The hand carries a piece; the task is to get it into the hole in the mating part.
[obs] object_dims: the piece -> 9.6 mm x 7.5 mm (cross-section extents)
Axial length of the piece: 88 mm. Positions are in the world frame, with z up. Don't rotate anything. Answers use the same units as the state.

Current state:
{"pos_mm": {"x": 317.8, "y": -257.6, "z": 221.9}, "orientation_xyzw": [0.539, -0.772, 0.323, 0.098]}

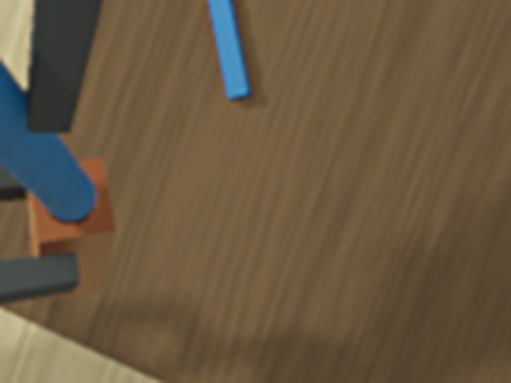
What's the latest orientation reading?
[0.539, -0.772, 0.323, 0.098]
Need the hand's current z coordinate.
221.9 mm
